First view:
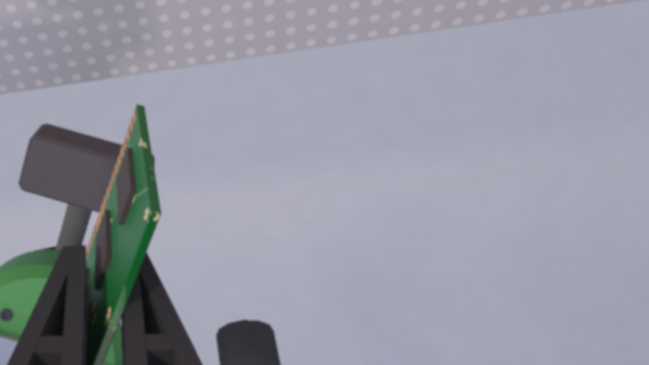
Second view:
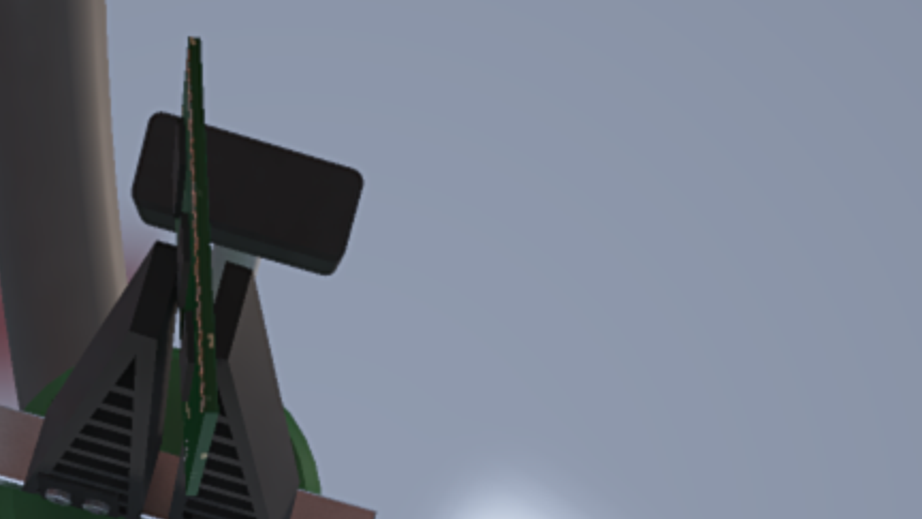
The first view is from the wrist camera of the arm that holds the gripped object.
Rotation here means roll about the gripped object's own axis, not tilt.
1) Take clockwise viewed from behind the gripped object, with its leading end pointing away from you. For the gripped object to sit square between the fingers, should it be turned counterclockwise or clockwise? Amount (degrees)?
16.9 deg counterclockwise
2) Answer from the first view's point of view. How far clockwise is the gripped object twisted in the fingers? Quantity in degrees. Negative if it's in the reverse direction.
16.9
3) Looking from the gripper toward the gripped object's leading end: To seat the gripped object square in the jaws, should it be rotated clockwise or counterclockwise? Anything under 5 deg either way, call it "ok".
Counterclockwise
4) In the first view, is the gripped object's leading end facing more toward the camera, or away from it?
Away
